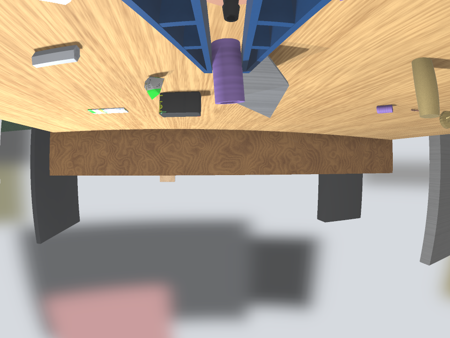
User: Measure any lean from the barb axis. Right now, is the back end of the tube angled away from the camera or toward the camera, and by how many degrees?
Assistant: Away from the camera, 9 degrees
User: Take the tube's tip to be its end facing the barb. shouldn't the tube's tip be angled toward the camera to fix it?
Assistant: no
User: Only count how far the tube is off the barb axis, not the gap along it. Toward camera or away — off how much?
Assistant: 1.3 mm away from the camera.
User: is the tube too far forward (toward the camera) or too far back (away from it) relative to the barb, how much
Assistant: too far back, 1.3 mm
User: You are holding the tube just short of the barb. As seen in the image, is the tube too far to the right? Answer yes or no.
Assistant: No
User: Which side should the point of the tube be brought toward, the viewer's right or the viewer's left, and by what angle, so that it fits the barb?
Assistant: The viewer's right, 4°
